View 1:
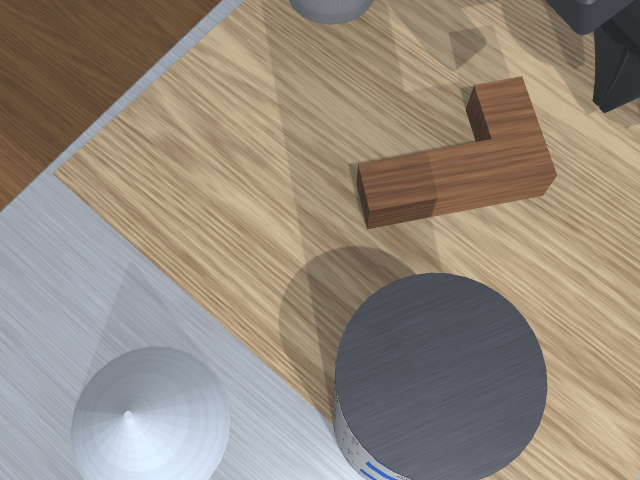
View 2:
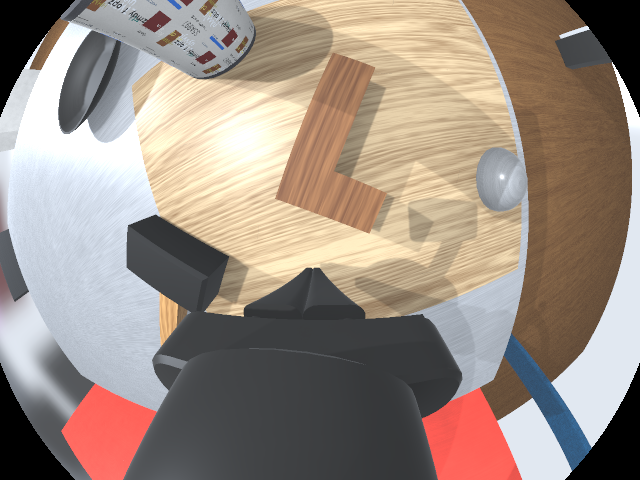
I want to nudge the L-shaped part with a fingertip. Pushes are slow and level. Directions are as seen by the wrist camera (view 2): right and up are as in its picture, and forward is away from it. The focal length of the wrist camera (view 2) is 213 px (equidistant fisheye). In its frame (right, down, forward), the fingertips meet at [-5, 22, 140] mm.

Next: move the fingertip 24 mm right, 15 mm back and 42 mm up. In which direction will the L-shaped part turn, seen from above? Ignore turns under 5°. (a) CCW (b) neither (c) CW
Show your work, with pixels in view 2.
The push goes from [313, 272] to [352, 205].
In view 2, it goes mostly up.
The center of mass is at [332, 148].
The push's line passes right of the center of mass.
Pushing up, right of the center of mass, turns it counterclockwise.
Answer: a

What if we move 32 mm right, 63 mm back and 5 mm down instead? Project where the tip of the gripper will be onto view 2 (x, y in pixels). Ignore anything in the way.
[389, 309]

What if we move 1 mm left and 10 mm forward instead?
[312, 270]

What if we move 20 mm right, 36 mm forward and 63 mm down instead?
[336, 335]

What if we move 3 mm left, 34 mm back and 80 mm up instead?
[306, 134]
